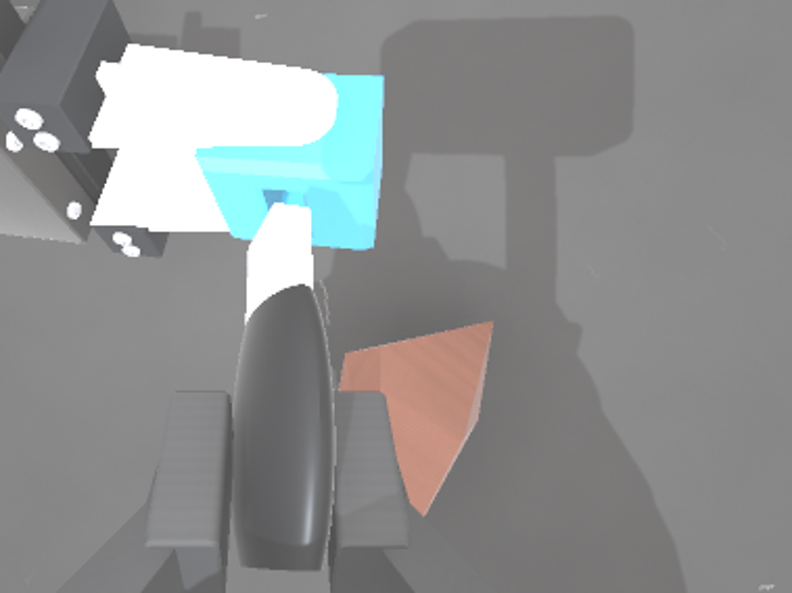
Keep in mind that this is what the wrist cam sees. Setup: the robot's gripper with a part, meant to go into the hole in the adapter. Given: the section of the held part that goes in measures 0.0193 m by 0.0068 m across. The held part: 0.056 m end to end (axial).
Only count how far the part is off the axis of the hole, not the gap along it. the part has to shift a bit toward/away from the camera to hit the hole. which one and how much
away, 23.8 mm
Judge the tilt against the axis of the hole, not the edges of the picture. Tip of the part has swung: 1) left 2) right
1
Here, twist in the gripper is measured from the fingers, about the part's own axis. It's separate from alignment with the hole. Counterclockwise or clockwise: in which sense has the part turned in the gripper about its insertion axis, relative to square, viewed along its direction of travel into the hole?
Clockwise
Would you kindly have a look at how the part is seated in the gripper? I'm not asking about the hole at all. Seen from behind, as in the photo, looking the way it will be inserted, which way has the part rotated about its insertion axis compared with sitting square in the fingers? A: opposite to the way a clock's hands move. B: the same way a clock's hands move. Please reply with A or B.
B
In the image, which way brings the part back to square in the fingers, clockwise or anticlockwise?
anticlockwise
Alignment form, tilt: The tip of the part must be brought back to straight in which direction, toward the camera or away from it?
The tip must be brought back 2° toward the camera.
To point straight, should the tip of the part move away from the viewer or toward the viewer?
toward
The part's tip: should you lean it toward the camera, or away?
toward
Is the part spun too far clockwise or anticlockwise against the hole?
clockwise
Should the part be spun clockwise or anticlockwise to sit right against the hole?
anticlockwise
